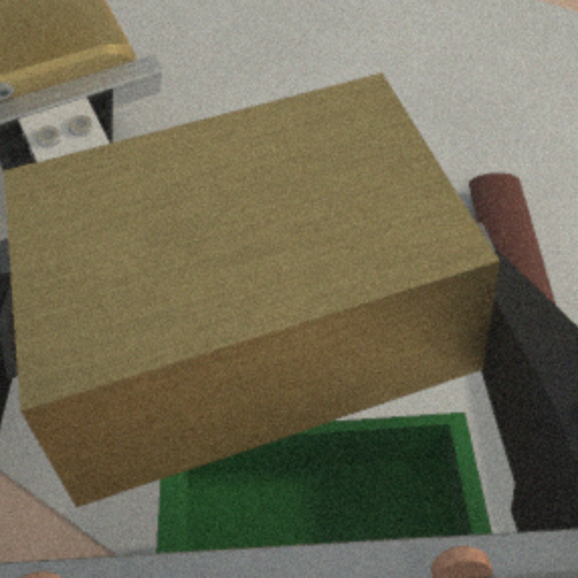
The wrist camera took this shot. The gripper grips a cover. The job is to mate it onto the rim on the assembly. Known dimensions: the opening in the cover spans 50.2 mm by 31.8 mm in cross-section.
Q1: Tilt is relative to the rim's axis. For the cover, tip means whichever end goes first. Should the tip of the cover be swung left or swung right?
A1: It should be swung left.

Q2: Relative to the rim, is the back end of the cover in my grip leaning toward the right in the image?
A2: No

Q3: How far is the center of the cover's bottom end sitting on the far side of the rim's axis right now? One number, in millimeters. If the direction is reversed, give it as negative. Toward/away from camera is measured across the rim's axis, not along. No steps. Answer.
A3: 17.4

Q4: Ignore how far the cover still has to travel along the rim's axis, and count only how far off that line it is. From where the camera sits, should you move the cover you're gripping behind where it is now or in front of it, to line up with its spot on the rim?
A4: In front

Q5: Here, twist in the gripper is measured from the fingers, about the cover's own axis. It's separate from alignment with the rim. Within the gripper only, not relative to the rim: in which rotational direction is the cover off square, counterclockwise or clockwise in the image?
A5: Counterclockwise

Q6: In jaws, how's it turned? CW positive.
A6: -14°

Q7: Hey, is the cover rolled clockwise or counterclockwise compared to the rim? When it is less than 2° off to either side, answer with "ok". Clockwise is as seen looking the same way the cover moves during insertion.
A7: Counterclockwise

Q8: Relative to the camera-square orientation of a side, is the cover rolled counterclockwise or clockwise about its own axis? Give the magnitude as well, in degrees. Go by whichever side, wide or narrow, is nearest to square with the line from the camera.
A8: Counterclockwise, 7°
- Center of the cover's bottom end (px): (252, 322)
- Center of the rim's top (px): (323, 521)
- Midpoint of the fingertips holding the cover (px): (246, 256)
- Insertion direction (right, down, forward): [0.01, 0.75, 0.66]
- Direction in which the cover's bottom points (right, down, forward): [0.06, 0.74, 0.66]

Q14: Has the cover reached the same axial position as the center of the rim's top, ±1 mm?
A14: No
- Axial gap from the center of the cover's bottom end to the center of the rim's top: 26.8 mm
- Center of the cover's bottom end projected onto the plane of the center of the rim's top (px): (260, 413)
